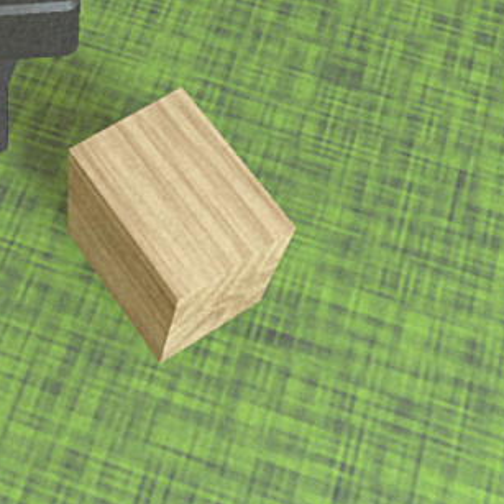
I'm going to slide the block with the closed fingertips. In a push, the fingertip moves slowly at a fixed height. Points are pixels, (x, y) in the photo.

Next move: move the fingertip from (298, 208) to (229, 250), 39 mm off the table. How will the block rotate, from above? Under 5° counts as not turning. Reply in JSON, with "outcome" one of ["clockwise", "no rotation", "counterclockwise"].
{"outcome": "clockwise"}
